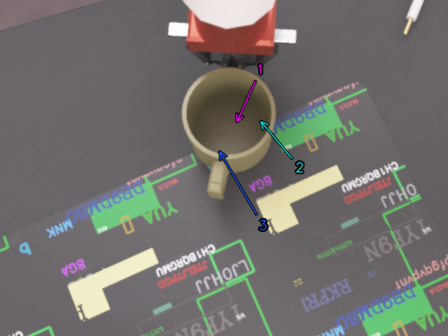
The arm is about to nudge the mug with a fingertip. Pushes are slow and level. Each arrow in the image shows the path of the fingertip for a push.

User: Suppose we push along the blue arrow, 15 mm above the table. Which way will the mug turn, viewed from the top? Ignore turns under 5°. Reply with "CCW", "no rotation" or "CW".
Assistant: CW
